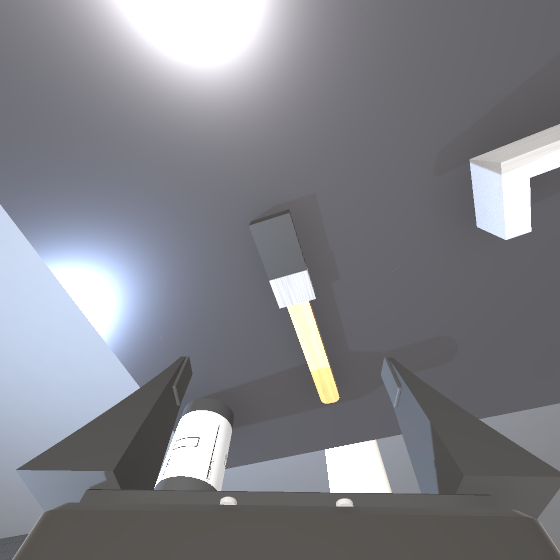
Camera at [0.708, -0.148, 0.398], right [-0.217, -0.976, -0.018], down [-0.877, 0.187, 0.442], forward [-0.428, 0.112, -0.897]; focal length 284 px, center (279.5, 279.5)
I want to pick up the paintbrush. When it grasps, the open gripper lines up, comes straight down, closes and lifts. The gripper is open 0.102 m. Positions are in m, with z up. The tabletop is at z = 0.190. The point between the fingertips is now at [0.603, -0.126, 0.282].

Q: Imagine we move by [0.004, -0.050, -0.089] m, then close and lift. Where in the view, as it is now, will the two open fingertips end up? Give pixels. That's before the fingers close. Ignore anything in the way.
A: [281, 272] and [411, 271]

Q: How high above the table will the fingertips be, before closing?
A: 0.004 m

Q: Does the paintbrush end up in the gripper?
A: No

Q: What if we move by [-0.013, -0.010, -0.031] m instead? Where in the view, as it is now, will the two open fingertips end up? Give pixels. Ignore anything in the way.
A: [226, 343] and [383, 344]

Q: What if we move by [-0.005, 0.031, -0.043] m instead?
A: [169, 333] and [317, 333]
